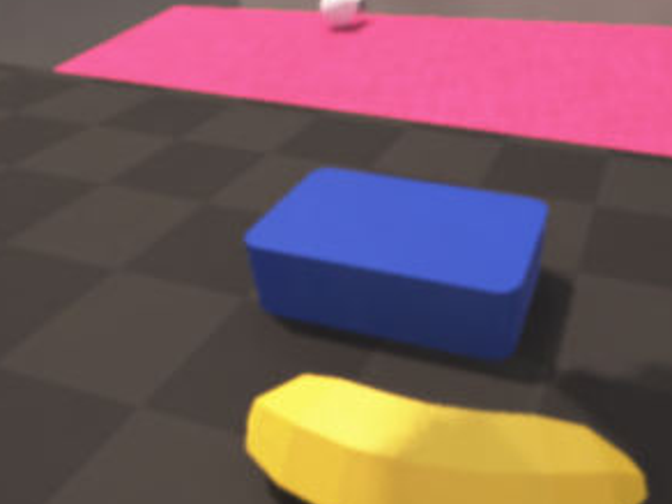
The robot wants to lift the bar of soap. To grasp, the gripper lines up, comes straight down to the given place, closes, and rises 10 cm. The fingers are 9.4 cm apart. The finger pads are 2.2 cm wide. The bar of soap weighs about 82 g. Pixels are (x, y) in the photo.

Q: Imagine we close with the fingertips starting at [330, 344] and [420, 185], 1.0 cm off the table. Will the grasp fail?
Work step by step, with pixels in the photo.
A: Way in: clear.
The fingers overlap it by 1.4 cm from their tips.
Width at the pads: 5.4 cm
Once gripped, the pads press on it head-on.
Weight: about 82 g
Center of mass: [404, 254], 0.8 cm horizontally from the middle of where it's gripped
The pads can hold that.
Answer: No
